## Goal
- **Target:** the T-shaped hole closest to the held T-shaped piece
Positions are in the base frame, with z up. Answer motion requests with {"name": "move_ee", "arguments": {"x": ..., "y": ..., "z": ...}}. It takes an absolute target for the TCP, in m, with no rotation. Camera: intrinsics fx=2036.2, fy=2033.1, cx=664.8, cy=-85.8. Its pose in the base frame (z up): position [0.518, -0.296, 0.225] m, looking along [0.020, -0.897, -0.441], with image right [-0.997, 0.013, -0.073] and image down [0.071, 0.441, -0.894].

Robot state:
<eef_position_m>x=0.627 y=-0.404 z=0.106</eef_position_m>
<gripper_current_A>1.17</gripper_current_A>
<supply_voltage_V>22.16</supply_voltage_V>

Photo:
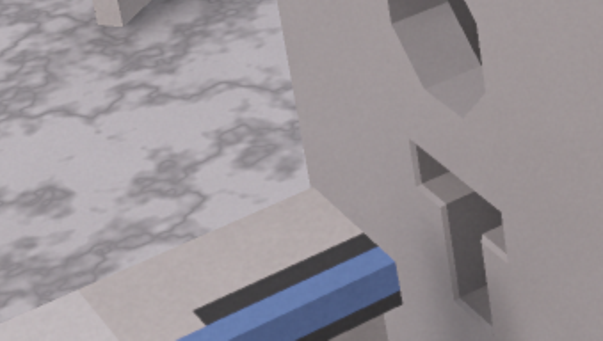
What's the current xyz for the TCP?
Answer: x=0.627 y=-0.404 z=0.106
